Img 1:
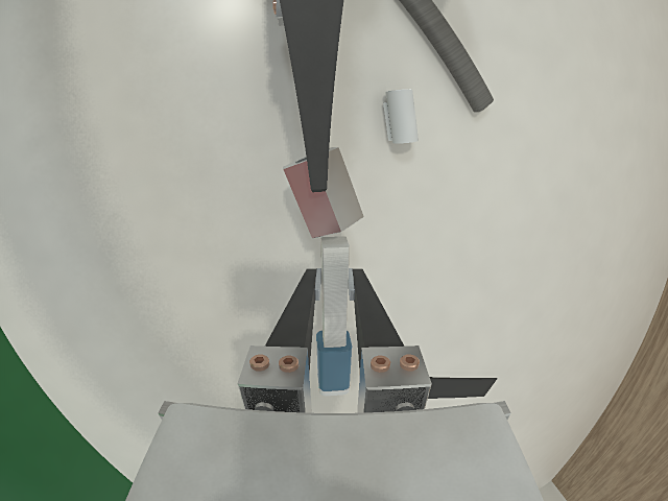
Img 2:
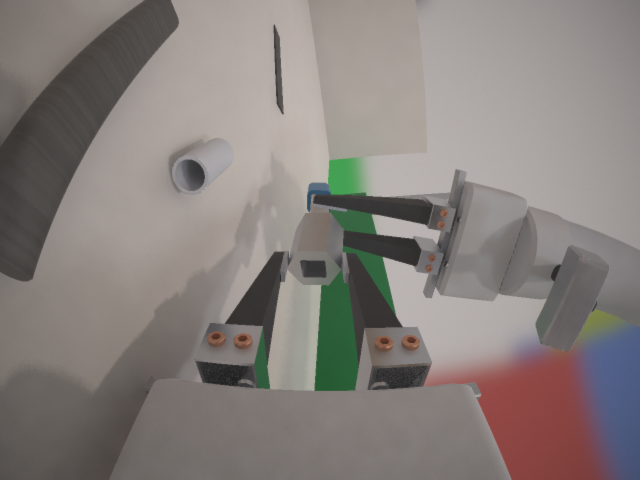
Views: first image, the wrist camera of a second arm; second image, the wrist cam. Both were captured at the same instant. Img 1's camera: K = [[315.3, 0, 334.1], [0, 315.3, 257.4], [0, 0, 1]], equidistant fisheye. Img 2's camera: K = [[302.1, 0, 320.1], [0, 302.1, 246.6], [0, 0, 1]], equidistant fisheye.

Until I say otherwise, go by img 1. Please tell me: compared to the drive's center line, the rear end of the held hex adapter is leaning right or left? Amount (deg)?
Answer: Left, 21°
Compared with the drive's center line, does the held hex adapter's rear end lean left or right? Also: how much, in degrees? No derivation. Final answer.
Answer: Left, 21°
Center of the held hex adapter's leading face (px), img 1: (335, 223)
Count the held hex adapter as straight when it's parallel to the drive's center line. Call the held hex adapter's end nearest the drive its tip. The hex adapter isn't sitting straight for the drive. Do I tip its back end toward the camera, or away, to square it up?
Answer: Toward
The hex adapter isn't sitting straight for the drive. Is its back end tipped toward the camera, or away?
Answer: Away
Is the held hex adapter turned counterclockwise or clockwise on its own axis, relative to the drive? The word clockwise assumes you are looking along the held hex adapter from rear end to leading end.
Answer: Counterclockwise
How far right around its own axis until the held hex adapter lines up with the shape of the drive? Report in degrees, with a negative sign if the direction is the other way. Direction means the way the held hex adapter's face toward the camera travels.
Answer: -5
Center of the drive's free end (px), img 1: (334, 242)
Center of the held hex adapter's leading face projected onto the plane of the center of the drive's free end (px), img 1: (335, 242)
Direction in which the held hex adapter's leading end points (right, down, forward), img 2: [0.09, -0.67, 0.74]
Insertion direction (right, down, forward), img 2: [-0.01, -0.37, 0.93]
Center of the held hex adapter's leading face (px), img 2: (319, 229)
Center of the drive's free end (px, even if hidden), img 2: (319, 224)
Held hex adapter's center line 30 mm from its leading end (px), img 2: (314, 264)
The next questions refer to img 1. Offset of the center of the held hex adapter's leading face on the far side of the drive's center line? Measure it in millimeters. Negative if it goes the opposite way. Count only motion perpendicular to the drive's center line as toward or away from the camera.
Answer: 0
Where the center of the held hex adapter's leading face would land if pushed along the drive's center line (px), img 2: (319, 224)
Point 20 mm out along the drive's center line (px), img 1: (335, 202)
